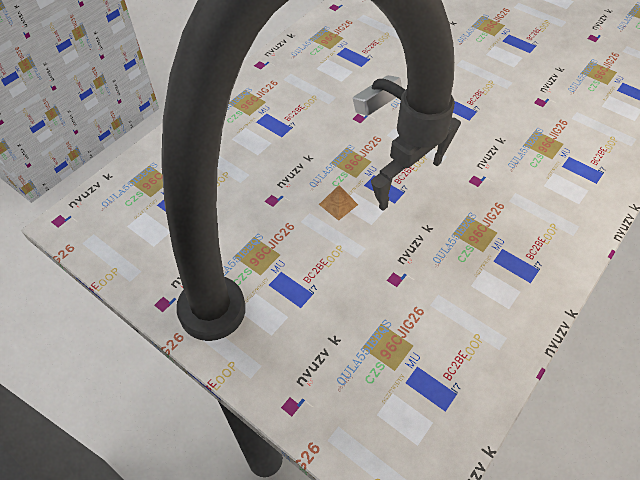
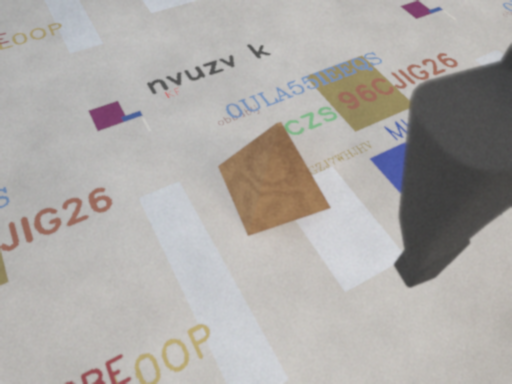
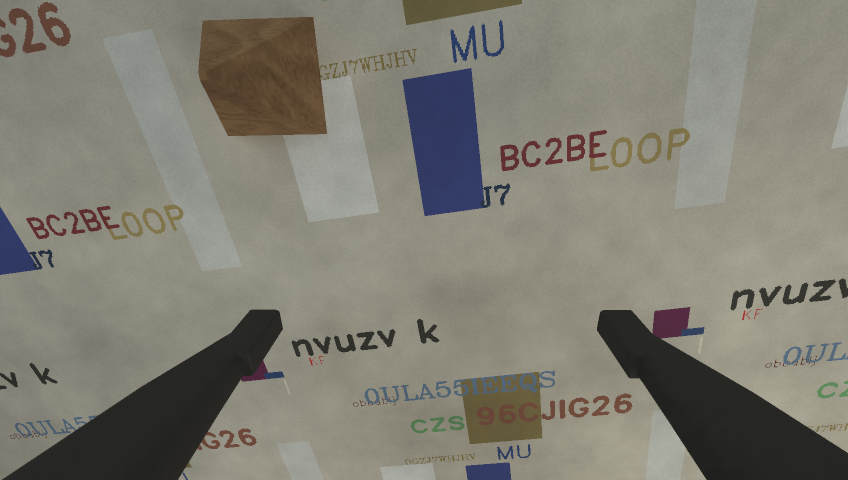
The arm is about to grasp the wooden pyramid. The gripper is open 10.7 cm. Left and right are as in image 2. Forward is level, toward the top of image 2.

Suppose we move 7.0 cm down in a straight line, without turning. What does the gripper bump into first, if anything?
The table
